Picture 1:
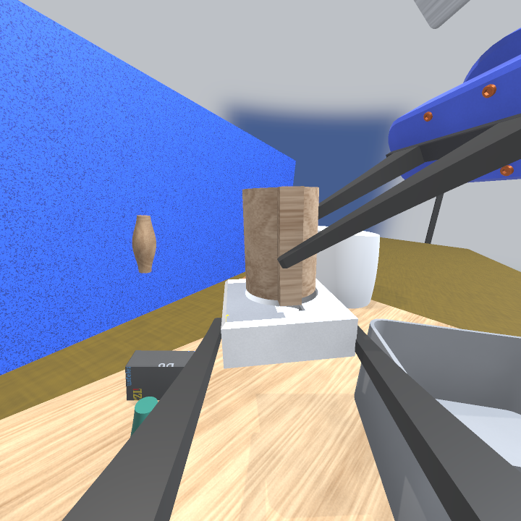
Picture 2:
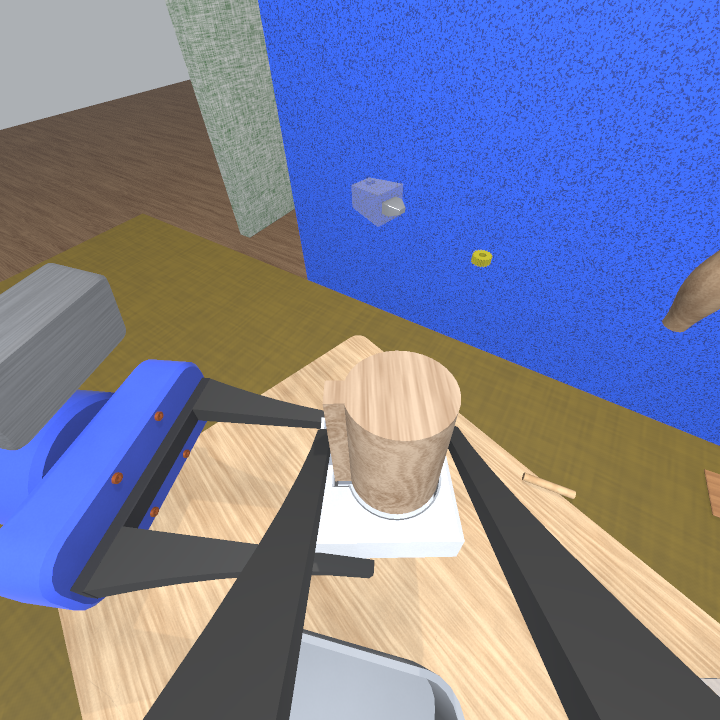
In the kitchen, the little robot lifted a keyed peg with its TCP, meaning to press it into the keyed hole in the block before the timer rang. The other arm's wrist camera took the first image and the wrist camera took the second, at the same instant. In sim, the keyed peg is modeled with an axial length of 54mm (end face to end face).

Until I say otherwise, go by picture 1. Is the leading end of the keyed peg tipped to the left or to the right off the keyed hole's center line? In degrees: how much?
0°

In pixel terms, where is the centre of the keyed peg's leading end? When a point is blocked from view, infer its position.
(280, 286)

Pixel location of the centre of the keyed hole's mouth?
(280, 290)

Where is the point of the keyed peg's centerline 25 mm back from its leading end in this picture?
(280, 243)

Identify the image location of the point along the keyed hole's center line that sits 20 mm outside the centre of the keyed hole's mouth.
(280, 256)

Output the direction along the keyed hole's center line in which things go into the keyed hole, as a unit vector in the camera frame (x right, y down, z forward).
[0.02, 0.97, 0.25]

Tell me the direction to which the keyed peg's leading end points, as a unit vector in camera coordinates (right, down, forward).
[0.02, 0.97, 0.25]

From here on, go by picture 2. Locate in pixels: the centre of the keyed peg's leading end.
(393, 469)

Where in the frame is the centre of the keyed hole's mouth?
(393, 471)

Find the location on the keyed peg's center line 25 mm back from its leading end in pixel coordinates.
(396, 437)

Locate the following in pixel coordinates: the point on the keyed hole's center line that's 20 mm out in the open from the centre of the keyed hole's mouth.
(395, 447)

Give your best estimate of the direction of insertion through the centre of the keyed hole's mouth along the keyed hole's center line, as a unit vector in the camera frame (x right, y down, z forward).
[0.03, 0.72, 0.69]

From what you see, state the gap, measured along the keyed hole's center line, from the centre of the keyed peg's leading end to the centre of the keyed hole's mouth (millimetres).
2

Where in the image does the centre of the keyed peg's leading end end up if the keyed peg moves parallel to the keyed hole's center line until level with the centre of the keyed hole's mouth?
(393, 471)

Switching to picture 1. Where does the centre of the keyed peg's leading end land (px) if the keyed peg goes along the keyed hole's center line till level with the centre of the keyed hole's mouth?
(280, 290)

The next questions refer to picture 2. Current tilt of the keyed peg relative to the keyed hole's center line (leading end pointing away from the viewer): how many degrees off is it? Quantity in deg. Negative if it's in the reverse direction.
0
